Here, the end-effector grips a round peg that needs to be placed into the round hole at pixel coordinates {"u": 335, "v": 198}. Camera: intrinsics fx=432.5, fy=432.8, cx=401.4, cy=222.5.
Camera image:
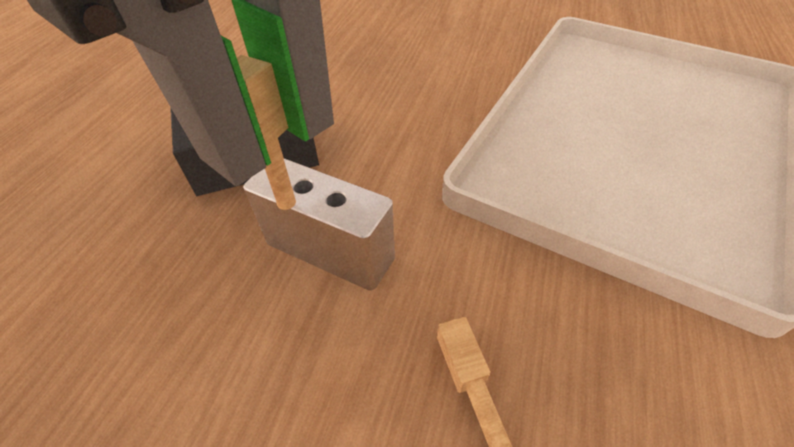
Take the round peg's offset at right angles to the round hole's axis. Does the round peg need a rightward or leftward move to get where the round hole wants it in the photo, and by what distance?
Rightward, 16 mm
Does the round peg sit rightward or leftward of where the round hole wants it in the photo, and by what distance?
Leftward, 16 mm
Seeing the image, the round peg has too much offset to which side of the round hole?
The left
